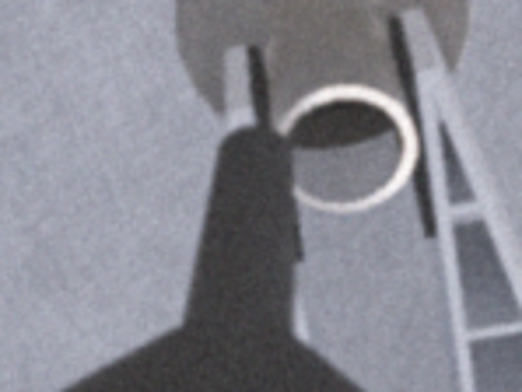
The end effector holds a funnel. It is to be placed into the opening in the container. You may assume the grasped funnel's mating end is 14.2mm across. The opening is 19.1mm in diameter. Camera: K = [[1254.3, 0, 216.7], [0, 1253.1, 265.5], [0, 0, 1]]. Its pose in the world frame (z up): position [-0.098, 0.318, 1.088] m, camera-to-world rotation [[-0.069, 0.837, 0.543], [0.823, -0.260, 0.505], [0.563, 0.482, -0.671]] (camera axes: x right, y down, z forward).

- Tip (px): (255, 157)
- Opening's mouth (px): (343, 151)
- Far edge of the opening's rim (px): (348, 203)
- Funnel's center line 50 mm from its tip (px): (234, 378)
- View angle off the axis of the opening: 30 degrees
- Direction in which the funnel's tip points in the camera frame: [0.07, -0.58, 0.81]
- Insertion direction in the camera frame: [0.00, -0.57, 0.82]
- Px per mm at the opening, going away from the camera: 5.7
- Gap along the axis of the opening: 7.4 mm
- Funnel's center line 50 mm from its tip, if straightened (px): (265, 374)
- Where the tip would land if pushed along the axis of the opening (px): (253, 133)
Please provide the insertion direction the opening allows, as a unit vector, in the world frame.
[-0.03, 0.56, -0.83]
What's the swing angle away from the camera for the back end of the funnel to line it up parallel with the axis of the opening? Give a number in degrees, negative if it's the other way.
0
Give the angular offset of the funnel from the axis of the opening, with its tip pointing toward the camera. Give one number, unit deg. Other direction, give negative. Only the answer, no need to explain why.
0
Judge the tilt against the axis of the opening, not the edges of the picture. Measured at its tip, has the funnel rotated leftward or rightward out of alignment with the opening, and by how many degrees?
Rightward, 4°
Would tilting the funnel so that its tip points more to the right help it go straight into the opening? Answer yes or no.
no
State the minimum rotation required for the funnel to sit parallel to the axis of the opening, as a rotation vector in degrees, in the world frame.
[-4, -1, 0]
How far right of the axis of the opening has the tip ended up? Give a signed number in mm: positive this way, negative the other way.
-13.4
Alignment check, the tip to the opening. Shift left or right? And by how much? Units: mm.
Right, 13.4 mm
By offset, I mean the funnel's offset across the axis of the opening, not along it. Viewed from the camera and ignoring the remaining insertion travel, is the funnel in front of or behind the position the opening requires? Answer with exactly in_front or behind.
in_front
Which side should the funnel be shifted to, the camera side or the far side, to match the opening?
The far side, 4.9 mm.
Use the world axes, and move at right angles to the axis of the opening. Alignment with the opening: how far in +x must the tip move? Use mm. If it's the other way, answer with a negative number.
2.1
